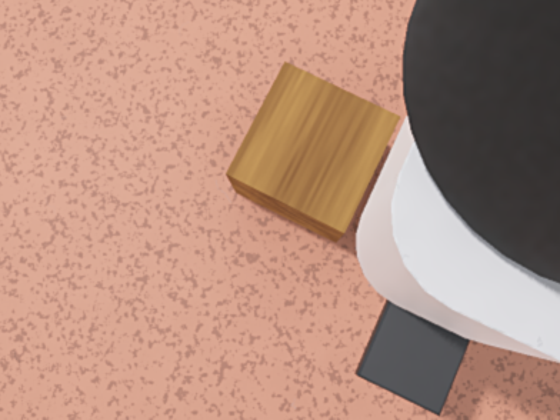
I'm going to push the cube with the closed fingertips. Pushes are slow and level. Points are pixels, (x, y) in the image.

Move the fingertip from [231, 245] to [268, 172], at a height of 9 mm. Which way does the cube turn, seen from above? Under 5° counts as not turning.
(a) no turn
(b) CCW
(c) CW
c
